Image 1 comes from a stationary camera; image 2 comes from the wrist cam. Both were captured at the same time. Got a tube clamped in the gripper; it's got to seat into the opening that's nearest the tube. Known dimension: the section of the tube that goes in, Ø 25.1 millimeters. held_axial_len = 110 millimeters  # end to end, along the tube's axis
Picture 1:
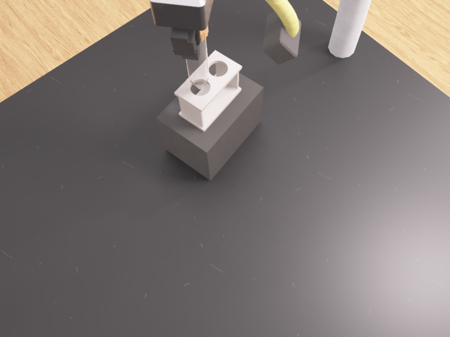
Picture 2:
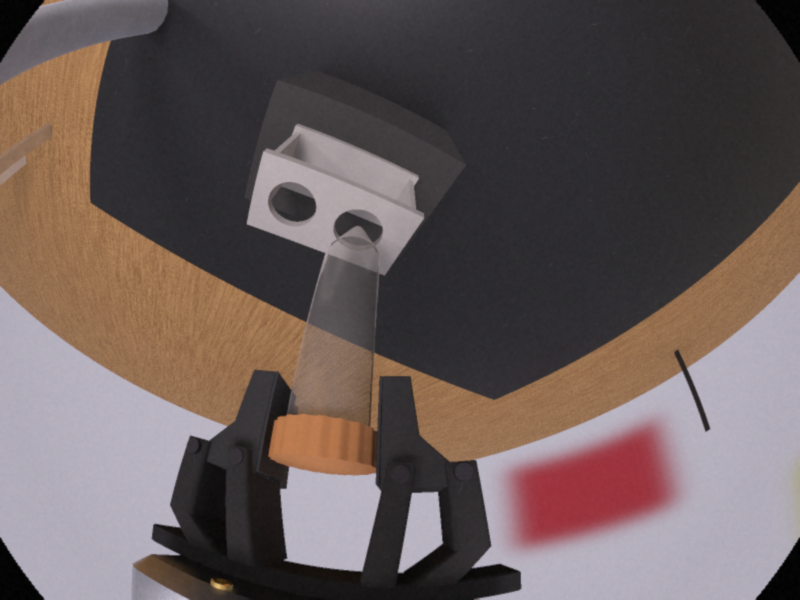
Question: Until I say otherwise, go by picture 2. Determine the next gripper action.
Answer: It's lined up and straight, so slide it straight in.
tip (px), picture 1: [200, 87]
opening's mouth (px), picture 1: [200, 87]
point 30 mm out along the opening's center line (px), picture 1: [198, 72]
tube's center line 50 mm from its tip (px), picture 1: [197, 62]
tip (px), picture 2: [357, 231]
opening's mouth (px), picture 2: [358, 230]
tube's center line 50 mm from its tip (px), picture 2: [344, 304]
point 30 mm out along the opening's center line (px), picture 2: [350, 269]
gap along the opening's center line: 0.2 mm
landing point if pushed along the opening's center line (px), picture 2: [357, 231]
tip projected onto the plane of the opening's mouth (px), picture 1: [200, 87]
